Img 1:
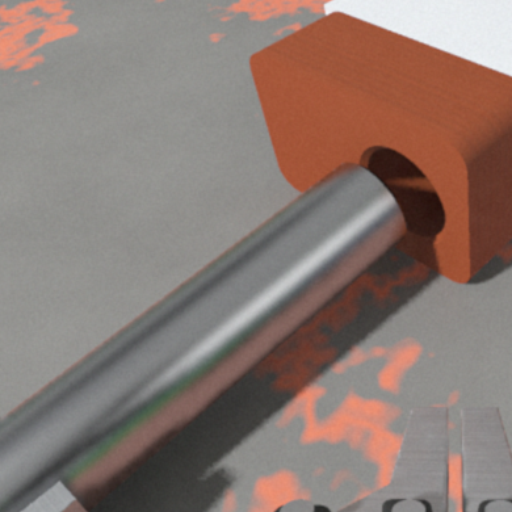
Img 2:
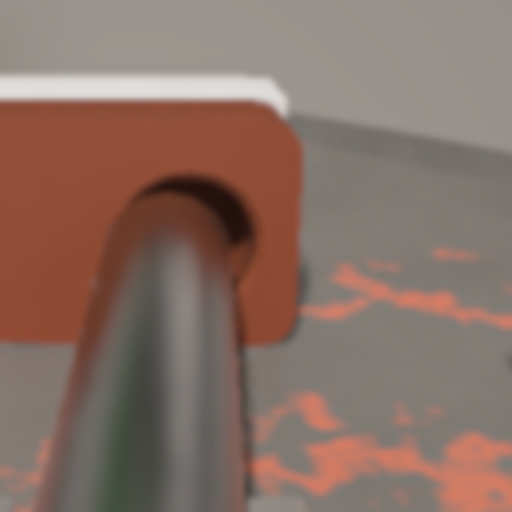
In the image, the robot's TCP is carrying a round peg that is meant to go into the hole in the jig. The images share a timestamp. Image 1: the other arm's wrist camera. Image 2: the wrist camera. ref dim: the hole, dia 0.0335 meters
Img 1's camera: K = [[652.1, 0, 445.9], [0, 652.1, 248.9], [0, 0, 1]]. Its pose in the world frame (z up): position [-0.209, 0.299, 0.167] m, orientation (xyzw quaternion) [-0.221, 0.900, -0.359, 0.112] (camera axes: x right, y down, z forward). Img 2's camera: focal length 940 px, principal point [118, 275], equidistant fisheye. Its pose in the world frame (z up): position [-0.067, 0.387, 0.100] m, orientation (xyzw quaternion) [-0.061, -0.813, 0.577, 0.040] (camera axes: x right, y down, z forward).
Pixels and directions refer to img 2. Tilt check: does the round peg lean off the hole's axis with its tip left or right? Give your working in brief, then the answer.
Tip at [167, 251]
50 mm back along its center line: [157, 348]
If it were straight, that would be at [168, 331]
The difference has a component of 12.0 px left
At about 5.21 px/mm, that's 12.0 / 5.21 = 2.3 mm
Its tail end leans asin(2.3 / 50) = 3° that way, so its tip points right
Final answer: Right
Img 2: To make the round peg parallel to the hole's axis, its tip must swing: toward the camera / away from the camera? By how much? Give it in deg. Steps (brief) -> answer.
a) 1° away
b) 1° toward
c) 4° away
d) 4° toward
If it were straight, the round peg would be seen about 18° from end-on
It's seen about 22° from end-on
Its tail end leans 22 - 18 = 4° away from the camera, so its tip points toward the camera
Final answer: c
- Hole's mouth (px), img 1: [401, 197]
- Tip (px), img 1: [375, 199]
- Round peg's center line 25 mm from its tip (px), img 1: [316, 246]
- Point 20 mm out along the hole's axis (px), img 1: [357, 232]
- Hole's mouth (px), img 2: [189, 245]
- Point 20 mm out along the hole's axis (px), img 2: [191, 272]
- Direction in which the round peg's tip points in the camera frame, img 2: [0.08, -0.40, 0.91]
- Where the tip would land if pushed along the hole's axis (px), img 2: [166, 243]
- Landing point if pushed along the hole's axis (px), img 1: [388, 189]
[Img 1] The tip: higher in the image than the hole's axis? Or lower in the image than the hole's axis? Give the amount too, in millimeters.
4.6 mm higher
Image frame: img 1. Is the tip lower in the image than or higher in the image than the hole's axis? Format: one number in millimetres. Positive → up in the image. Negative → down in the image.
4.6
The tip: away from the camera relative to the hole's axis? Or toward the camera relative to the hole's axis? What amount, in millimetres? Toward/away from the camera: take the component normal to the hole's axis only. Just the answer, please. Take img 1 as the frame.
3.3 mm away
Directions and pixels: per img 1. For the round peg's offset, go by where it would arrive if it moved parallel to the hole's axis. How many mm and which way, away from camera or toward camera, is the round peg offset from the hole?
3.3 mm away from the camera.
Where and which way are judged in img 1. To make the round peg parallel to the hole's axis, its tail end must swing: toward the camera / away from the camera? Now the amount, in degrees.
5° toward
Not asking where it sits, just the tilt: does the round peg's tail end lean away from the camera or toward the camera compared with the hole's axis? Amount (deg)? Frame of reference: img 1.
5° away
